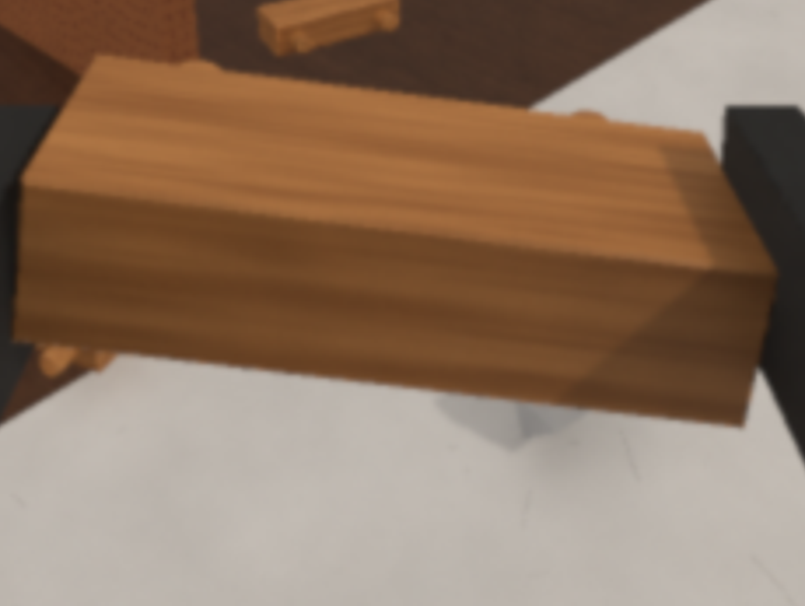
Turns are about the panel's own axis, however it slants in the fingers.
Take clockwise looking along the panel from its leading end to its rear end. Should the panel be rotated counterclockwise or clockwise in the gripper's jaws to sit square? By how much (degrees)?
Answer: Clockwise, 8°
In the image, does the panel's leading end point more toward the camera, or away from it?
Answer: Away
